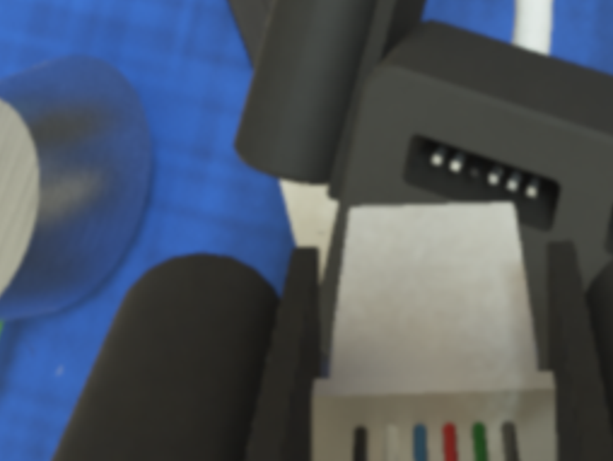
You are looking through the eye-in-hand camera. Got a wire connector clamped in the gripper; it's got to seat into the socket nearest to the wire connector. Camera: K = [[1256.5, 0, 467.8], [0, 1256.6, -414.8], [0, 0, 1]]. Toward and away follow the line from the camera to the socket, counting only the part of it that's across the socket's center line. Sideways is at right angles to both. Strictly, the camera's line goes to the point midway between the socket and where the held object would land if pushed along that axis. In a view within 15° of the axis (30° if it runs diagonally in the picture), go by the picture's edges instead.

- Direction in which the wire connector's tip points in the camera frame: [-0.03, 0.04, 1.00]
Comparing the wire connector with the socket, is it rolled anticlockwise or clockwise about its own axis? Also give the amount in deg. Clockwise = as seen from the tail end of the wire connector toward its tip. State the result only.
13° anticlockwise
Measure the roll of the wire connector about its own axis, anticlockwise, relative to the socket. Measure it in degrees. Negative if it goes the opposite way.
13
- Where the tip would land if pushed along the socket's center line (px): (462, 177)
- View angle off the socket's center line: 27°
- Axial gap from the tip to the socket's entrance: 11.1 mm
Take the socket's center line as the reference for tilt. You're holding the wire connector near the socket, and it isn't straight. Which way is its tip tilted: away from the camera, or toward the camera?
away
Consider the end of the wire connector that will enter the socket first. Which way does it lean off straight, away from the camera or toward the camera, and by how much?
Away from the camera, 9°
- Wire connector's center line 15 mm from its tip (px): (433, 317)
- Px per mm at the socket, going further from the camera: 9.7
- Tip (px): (432, 228)
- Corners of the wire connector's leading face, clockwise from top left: (349, 205), (513, 201), (514, 251), (349, 256)
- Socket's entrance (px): (480, 182)
